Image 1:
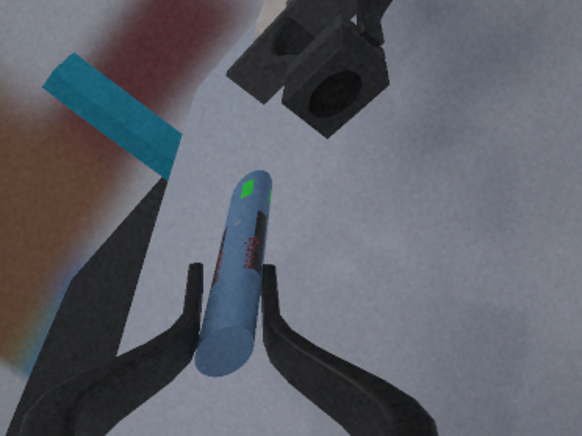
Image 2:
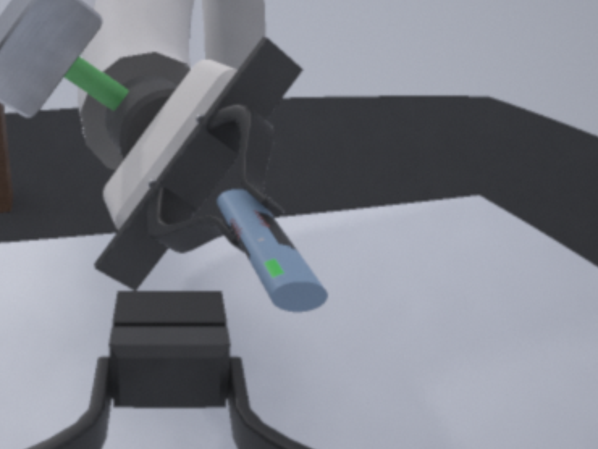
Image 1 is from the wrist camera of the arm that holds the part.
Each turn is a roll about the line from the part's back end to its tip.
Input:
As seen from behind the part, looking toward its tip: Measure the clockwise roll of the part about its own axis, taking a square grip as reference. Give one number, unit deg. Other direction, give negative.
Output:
26

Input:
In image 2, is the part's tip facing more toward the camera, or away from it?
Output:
Toward

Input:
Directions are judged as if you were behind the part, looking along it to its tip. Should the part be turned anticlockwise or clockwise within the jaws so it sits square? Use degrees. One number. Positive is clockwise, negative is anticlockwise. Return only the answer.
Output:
-26

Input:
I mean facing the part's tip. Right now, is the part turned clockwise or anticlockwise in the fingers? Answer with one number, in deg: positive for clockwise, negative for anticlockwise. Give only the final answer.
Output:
-26

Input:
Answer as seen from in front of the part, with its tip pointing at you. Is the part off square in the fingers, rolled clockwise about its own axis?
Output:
No
